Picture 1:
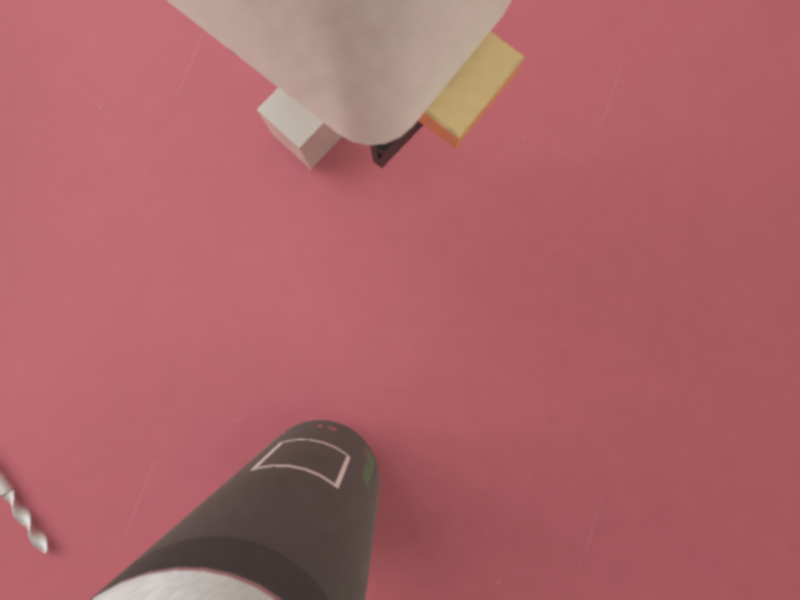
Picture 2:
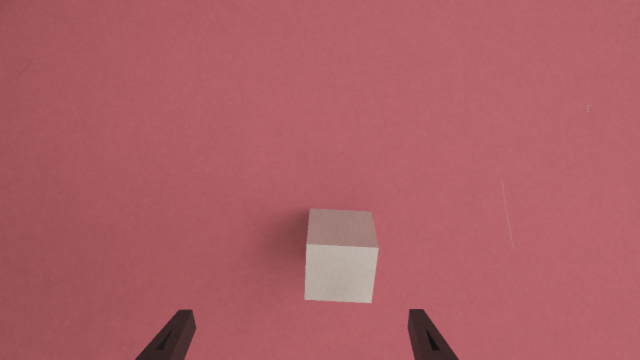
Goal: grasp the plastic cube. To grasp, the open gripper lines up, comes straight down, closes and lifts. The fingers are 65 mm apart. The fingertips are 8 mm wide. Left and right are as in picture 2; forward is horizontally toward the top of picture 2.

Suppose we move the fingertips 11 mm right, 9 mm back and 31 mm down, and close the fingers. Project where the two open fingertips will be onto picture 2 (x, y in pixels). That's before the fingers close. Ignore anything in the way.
(251, 276) and (420, 275)

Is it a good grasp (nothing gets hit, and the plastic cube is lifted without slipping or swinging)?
Yes

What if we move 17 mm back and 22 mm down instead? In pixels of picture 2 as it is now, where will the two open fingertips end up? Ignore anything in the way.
(219, 308) and (392, 308)

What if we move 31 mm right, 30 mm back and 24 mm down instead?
(301, 329) and (468, 329)

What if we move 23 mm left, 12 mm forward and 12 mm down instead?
(132, 261) and (333, 260)

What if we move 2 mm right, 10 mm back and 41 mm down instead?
(234, 262) and (391, 261)
